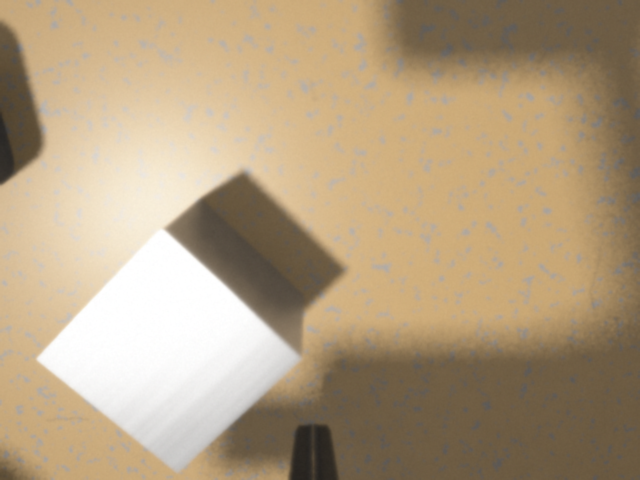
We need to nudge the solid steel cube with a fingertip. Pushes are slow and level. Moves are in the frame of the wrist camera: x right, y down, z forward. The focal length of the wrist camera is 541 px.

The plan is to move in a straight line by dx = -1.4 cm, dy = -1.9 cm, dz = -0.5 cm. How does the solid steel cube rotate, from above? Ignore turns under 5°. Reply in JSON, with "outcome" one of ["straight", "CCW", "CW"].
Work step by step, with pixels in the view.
The push goes from (313, 431) to (236, 337).
In the view, it goes mostly up.
The center of mass is at (190, 322).
The push's line passes right of the center of mass.
Pushing up, right of the center of mass, turns it counterclockwise.
Answer: {"outcome": "CCW"}
